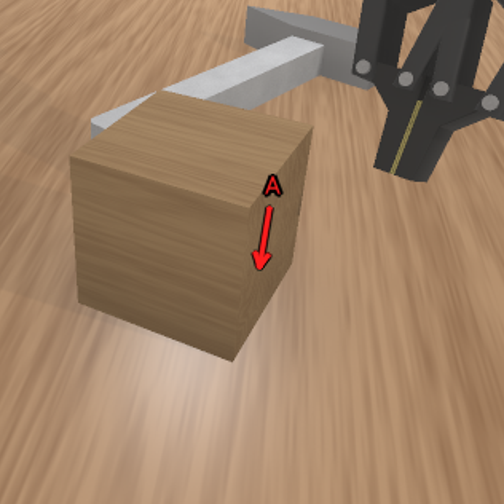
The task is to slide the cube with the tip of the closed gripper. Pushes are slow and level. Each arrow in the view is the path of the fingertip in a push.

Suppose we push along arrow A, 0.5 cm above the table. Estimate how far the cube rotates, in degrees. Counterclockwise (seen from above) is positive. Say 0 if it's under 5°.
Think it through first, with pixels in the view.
The push goes from (269, 208) to (259, 266).
In the view, it goes mostly down.
The center of mass is at (193, 215). Projected to the push's height, it's at (190, 271).
The push's line passes right of the center of mass.
Pushing down, right of the center of mass, turns it clockwise.
Answer: -26
